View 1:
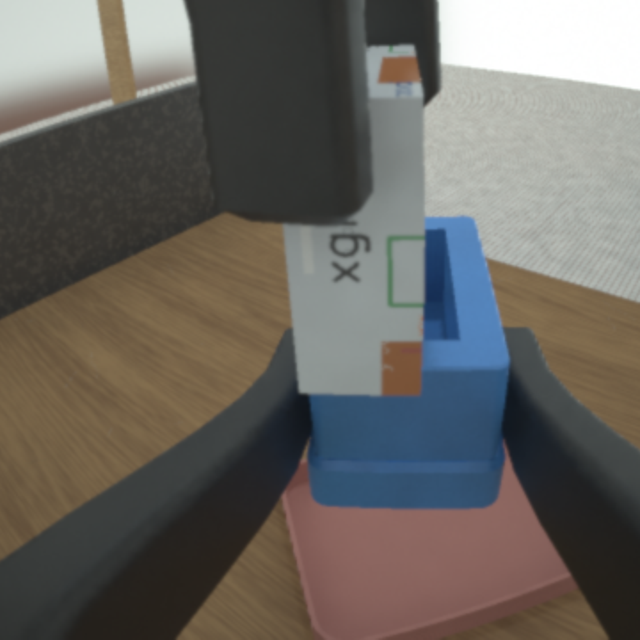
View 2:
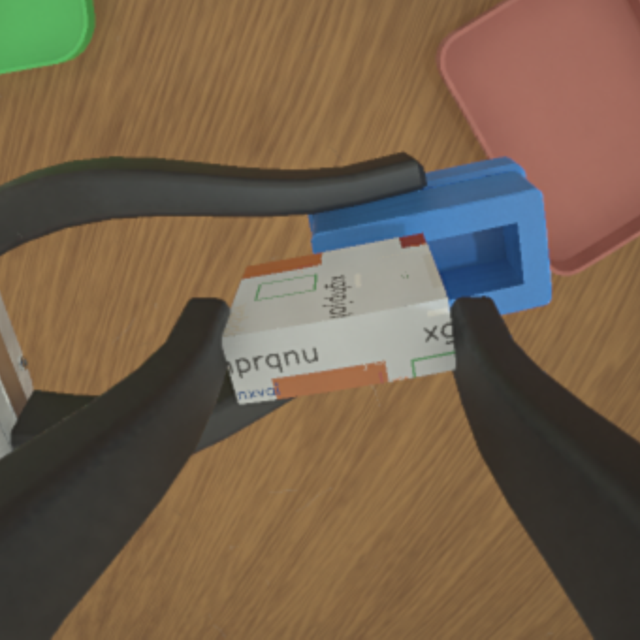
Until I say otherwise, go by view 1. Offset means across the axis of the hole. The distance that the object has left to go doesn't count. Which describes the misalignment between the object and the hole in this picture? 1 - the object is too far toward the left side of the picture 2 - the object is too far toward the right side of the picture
1

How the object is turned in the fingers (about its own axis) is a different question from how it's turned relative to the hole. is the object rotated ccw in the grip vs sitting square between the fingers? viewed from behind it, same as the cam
yes

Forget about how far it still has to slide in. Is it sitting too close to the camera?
Yes

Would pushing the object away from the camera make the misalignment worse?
No

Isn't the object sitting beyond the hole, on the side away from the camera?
No
